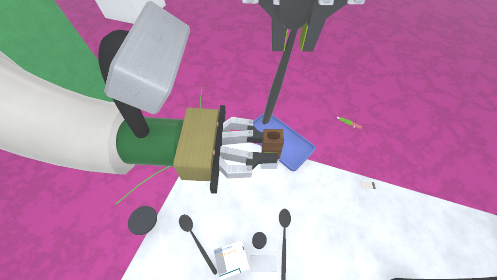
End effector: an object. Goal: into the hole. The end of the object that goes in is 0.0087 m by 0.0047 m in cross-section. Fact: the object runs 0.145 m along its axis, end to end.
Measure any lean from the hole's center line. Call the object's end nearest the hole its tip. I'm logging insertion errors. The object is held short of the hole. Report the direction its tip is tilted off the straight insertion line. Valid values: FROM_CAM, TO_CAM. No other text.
FROM_CAM
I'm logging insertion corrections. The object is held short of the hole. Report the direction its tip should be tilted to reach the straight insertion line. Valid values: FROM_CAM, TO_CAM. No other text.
TO_CAM
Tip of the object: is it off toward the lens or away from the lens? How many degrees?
Away from the lens, 5°
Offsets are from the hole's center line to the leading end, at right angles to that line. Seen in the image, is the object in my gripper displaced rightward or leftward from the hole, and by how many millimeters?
Leftward, 10.2 mm
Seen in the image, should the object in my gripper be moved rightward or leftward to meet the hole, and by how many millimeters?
Rightward, 10.2 mm
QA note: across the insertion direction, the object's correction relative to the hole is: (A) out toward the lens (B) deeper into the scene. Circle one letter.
A
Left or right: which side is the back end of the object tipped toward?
Right
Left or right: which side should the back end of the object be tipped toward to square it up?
Left
